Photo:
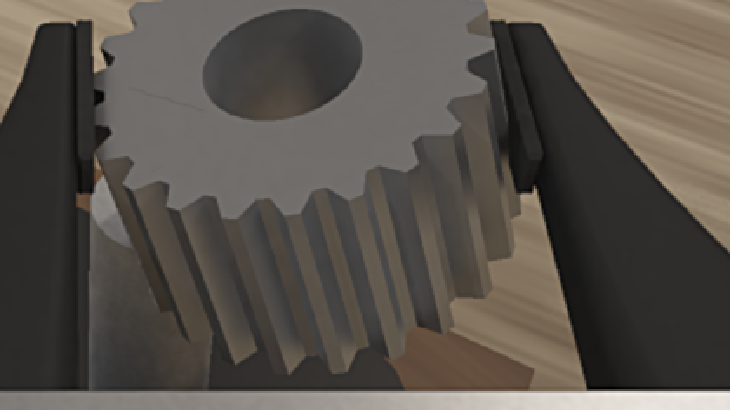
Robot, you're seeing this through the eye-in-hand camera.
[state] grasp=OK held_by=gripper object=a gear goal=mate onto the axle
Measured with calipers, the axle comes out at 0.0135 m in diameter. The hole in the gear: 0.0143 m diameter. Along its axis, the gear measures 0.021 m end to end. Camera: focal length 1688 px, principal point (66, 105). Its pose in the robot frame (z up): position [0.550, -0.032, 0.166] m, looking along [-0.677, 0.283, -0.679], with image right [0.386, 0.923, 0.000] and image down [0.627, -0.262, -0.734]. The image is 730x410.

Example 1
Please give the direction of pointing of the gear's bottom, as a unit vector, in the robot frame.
[0.12, 0.26, -0.96]

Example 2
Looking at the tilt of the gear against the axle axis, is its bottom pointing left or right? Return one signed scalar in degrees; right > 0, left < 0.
16

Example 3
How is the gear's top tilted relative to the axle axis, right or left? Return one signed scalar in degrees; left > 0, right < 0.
16

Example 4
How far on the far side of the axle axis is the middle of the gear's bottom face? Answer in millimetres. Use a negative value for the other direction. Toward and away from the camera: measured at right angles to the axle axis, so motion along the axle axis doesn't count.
-5.0

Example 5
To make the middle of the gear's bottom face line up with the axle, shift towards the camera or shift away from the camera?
Away

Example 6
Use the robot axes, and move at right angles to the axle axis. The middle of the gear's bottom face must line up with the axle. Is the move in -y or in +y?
-y
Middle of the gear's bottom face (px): (325, 220)
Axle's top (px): (157, 203)
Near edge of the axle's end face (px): (150, 252)
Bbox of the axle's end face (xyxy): [91, 157, 223, 253]
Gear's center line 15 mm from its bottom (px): (294, 110)
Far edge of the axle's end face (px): (164, 157)
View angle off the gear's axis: 43 degrees
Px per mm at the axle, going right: 9.9
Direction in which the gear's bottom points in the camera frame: [0.29, 0.71, 0.65]
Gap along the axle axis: 5.3 mm
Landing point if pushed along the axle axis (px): (320, 258)
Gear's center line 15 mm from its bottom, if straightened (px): (343, 105)
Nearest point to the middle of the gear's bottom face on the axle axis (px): (159, 166)
